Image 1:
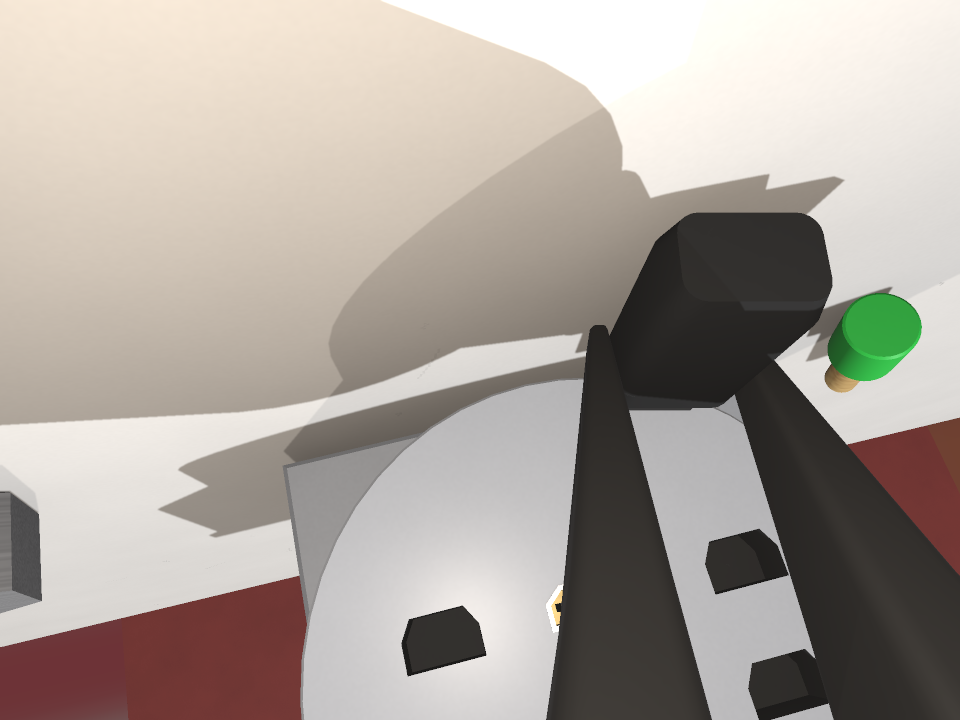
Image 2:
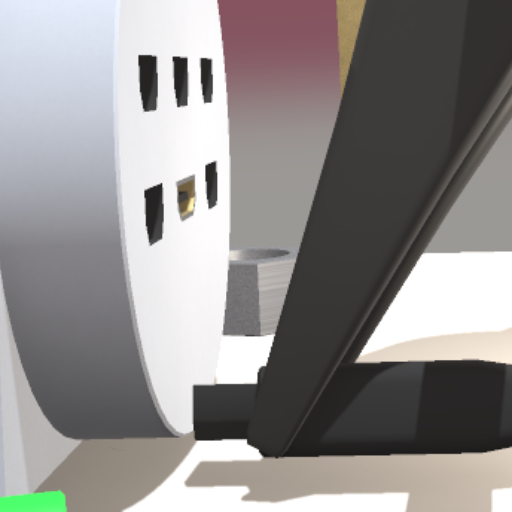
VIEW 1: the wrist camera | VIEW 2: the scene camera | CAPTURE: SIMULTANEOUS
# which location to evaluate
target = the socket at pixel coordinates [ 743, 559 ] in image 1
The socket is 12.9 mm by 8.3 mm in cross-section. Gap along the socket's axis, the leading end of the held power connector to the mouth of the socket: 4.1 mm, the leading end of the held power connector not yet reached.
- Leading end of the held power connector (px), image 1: (650, 389)
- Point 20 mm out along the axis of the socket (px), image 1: (794, 547)
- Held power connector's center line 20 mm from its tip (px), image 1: (683, 347)
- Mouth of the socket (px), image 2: (154, 214)
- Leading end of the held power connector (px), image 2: (199, 412)
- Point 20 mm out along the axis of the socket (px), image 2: (289, 209)
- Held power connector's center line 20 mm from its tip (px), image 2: (330, 409)
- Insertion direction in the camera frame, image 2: [-0.99, 0.05, 0.09]
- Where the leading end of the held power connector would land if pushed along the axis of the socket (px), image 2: (173, 413)
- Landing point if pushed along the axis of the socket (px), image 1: (645, 396)

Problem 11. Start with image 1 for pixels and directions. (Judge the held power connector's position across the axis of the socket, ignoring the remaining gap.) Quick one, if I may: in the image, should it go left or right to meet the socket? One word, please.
right

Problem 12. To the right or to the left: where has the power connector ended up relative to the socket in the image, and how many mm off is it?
To the left, 13.8 mm

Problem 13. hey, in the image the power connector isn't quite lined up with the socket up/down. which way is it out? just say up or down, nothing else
up

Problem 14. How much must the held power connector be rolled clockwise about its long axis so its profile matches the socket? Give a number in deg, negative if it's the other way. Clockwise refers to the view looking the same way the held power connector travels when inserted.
-14
